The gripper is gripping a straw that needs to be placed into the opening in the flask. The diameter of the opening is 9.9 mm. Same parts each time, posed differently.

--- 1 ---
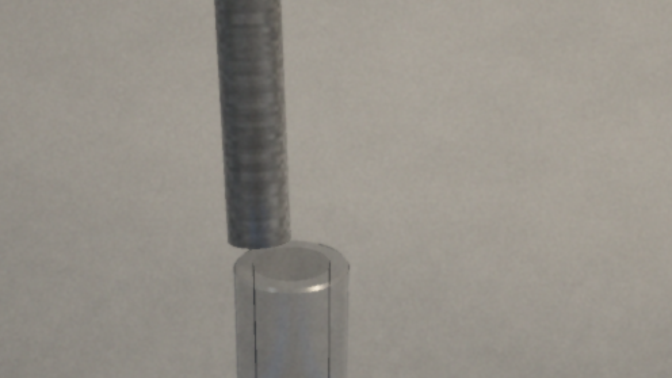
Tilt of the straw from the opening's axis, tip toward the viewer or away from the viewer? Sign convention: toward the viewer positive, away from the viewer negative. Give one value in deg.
7
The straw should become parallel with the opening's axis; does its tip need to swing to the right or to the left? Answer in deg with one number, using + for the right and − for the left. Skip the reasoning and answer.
-2
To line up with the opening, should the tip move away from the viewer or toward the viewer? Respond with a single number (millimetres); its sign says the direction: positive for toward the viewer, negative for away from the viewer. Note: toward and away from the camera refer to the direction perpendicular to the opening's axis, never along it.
2.4
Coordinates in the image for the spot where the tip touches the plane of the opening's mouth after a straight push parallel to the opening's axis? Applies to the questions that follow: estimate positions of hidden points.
(259, 256)

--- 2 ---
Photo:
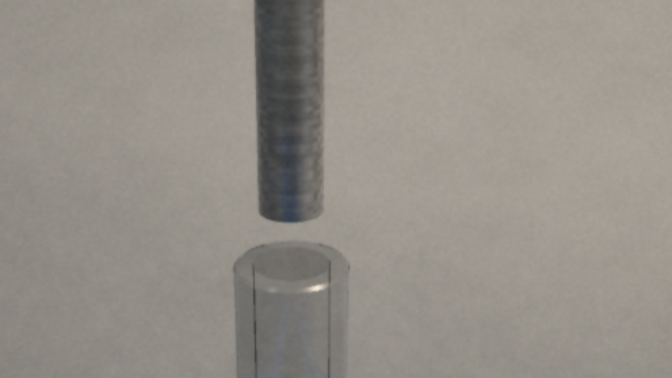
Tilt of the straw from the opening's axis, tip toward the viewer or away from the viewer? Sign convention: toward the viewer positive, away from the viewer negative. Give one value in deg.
0
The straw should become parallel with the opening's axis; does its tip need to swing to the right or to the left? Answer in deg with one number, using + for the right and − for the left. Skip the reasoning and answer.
0
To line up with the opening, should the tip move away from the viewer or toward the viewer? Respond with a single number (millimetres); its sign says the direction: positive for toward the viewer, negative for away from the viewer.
0.0
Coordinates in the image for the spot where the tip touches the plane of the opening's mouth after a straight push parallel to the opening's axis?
(291, 263)

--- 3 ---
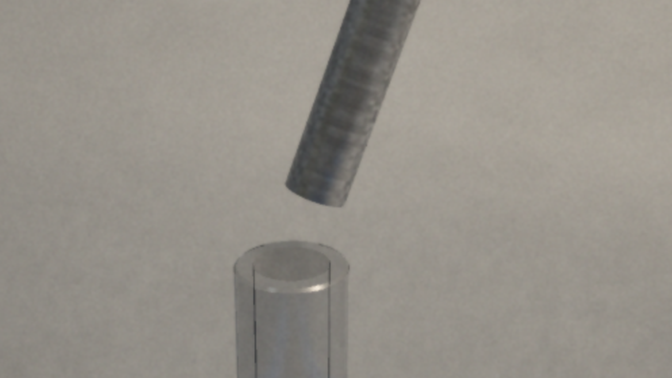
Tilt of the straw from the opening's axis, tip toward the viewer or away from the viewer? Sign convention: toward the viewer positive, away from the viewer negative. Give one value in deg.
5
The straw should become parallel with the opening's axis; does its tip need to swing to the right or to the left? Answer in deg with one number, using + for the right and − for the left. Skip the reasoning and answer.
19
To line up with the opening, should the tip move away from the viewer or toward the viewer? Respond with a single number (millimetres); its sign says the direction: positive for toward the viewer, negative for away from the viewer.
3.1
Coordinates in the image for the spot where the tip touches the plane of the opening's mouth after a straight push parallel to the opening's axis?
(315, 252)
